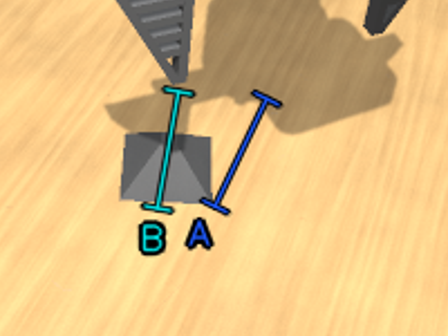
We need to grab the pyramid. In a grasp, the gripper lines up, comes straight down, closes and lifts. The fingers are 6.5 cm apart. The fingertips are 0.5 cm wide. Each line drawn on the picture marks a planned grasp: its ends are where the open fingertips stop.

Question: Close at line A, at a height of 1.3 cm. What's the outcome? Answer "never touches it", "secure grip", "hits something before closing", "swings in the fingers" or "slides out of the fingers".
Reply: never touches it
